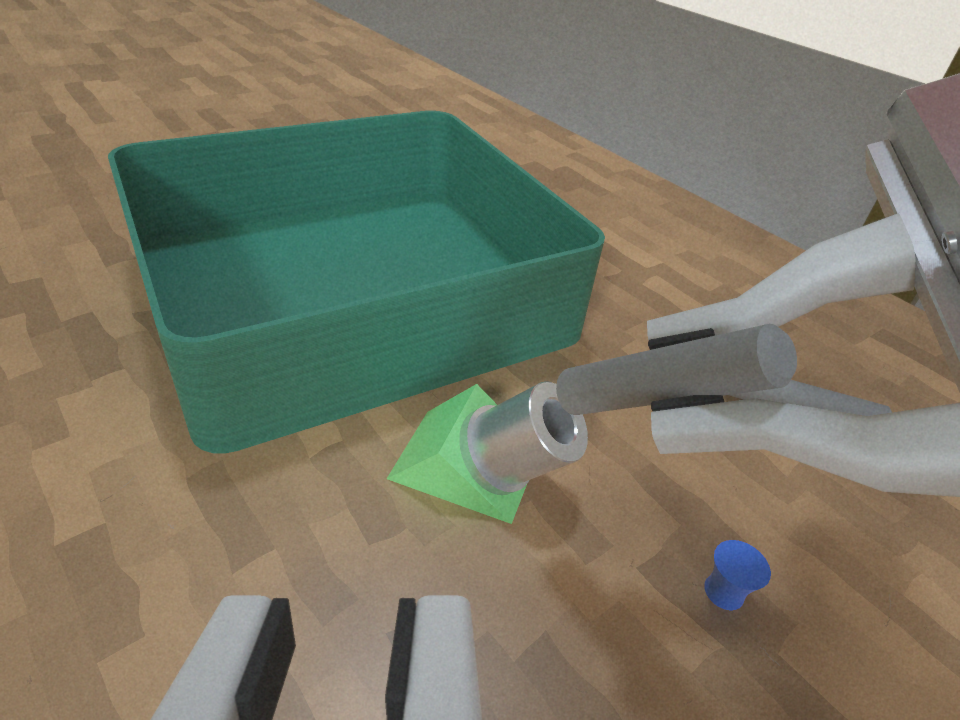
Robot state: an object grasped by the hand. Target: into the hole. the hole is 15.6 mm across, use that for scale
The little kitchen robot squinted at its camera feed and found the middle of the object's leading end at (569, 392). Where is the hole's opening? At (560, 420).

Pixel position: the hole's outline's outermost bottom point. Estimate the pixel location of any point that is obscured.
(570, 442)
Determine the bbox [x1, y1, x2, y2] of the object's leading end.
[556, 375, 582, 409]
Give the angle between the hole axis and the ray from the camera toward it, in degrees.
54°
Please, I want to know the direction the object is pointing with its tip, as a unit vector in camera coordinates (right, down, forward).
[-0.57, 0.17, 0.80]
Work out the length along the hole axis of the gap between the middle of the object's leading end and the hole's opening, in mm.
18.9 mm
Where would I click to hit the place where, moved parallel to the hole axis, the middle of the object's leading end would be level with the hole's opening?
(523, 414)
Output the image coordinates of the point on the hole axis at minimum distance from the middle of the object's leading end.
(605, 400)
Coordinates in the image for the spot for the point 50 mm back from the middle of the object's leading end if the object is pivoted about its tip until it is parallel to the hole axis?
(725, 315)
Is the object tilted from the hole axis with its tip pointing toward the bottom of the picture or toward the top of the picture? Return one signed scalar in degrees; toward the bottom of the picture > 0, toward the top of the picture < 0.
-11
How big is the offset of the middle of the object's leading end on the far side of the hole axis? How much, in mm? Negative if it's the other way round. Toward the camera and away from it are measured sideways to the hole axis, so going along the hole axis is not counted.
-15.9
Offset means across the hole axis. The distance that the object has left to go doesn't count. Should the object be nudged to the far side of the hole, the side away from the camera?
Yes
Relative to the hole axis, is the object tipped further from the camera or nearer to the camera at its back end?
nearer
